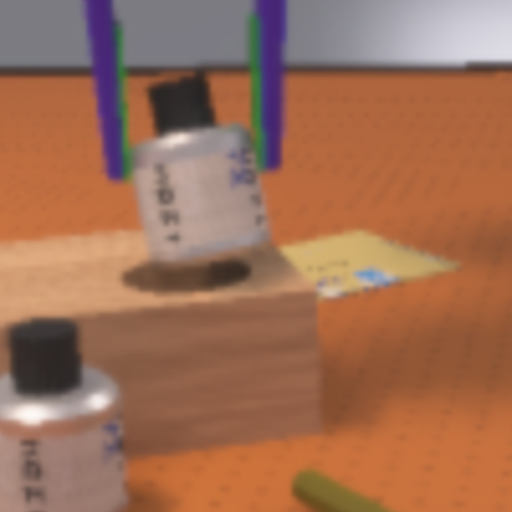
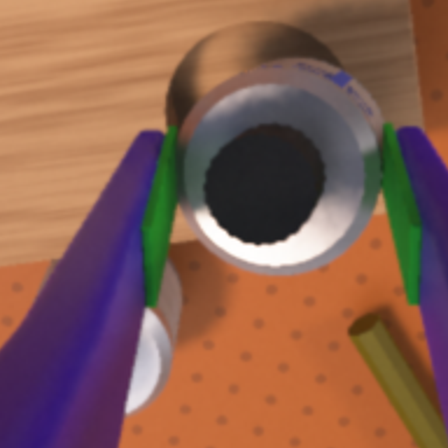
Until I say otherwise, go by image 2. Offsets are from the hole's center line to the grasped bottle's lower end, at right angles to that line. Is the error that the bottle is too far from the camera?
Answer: Yes
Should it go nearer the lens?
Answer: Yes
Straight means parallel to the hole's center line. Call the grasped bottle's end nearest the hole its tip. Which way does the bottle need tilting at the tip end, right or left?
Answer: Left
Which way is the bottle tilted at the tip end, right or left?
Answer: Right
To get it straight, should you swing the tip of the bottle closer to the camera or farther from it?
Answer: closer
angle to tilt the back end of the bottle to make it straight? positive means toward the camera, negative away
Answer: -12°
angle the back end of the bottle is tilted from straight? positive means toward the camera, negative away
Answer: +12°
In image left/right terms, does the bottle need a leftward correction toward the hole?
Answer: Yes
